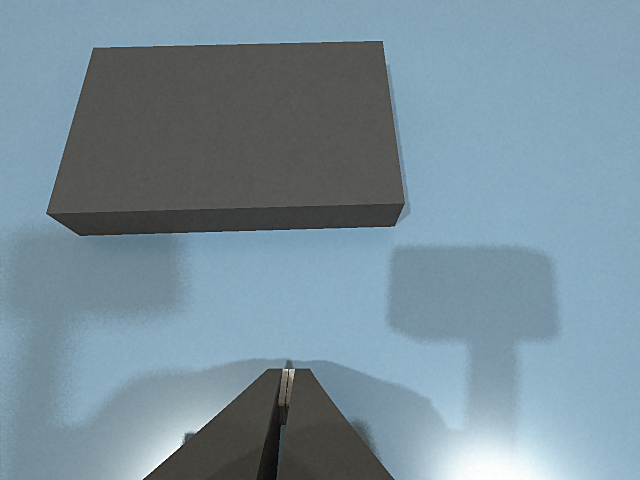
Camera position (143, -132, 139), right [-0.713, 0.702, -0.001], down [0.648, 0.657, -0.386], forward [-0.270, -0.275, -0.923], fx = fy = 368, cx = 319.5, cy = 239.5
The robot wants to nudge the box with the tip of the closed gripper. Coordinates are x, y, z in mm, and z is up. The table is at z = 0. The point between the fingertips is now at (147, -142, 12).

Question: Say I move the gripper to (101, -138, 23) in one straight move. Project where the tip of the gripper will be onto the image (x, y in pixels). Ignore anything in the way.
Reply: (400, 280)

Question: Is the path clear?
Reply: Yes.
